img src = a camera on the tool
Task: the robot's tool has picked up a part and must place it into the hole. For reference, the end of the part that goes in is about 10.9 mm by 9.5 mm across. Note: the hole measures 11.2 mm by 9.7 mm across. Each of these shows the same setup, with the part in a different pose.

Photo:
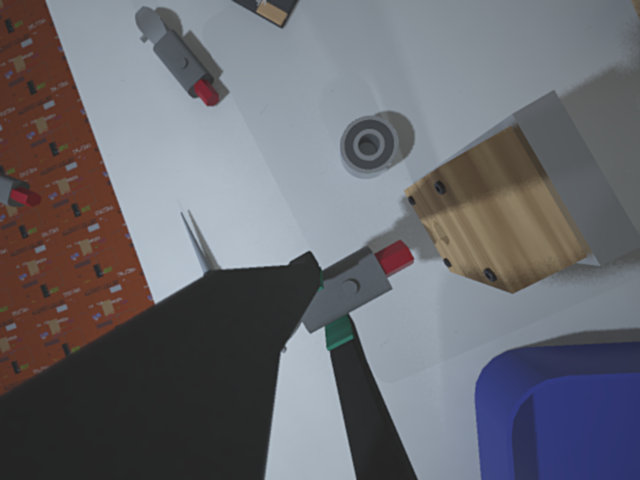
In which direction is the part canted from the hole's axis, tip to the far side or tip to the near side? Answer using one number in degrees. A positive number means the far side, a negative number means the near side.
2

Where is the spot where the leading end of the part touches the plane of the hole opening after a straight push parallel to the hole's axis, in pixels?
(440, 233)

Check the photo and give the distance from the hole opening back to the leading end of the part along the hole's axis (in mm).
14

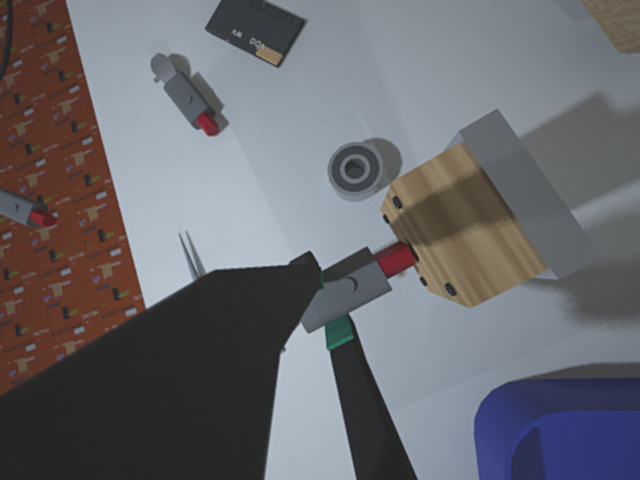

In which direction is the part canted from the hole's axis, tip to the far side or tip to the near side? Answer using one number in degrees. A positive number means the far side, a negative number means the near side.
0

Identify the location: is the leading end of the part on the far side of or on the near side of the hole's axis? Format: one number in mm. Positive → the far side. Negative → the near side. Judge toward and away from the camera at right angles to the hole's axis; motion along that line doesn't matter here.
0

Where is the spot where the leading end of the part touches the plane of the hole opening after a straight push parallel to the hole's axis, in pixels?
(411, 250)

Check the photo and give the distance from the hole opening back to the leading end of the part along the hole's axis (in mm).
1

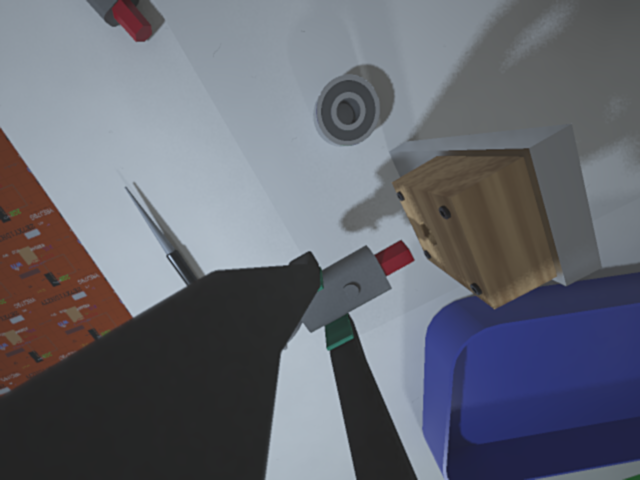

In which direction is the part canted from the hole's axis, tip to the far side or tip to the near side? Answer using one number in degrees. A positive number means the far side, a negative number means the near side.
0

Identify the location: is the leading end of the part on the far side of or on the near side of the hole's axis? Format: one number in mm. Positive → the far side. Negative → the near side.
-3

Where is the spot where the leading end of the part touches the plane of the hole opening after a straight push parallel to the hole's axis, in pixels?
(432, 236)

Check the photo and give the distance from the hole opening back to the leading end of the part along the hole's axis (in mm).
11

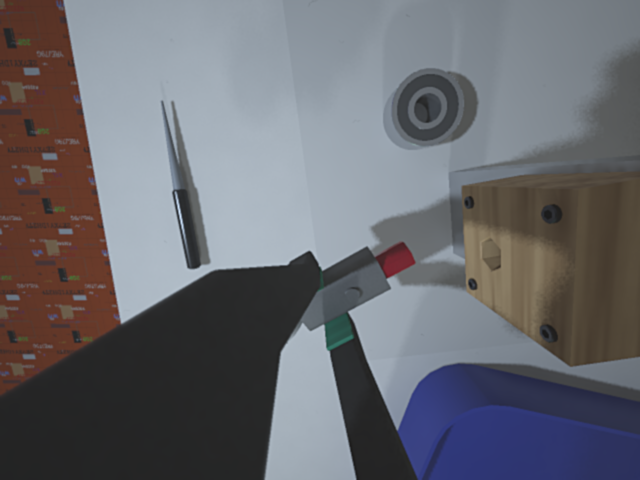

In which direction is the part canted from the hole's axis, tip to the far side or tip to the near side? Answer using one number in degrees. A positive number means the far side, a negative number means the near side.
-7

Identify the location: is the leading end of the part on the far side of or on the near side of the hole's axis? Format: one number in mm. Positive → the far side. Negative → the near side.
16

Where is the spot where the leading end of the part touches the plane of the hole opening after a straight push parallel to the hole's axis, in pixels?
(461, 243)

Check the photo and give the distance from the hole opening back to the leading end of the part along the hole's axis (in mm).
20

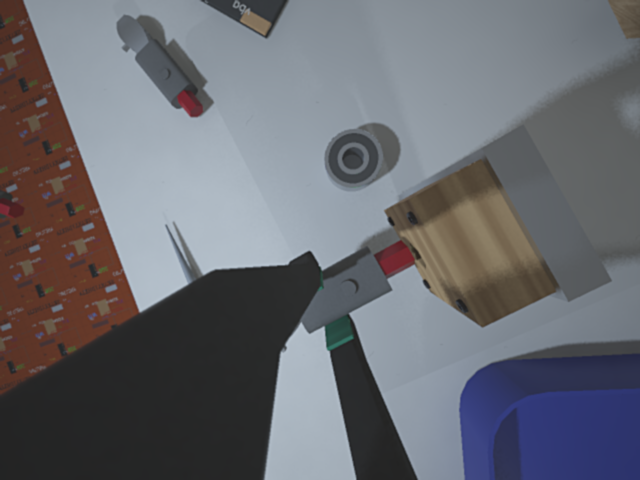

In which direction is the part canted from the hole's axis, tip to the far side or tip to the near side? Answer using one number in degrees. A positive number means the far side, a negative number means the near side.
0

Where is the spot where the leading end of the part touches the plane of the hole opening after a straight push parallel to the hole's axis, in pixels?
(413, 249)

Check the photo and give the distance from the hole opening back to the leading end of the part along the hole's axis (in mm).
2

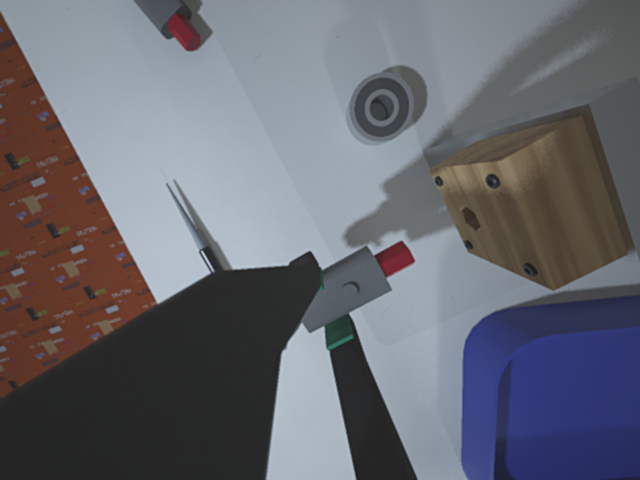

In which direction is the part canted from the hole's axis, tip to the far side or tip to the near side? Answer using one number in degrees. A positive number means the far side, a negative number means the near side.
0

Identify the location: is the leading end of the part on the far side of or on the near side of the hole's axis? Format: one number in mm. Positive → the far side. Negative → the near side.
0

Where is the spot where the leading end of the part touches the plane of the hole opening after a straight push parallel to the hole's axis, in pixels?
(469, 218)

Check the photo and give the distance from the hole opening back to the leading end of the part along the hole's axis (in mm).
25

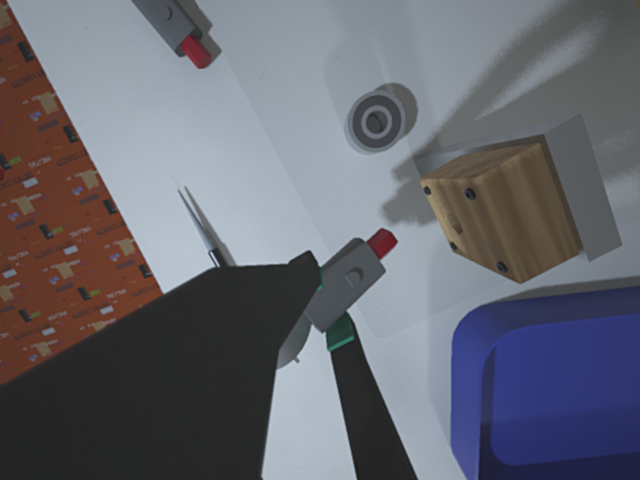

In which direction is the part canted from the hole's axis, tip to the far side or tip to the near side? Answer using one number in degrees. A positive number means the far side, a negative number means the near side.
18

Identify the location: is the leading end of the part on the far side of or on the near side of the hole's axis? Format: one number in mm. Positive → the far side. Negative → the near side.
-3

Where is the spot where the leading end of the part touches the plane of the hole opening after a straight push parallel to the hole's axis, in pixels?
(445, 205)

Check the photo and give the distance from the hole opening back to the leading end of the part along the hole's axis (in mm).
27
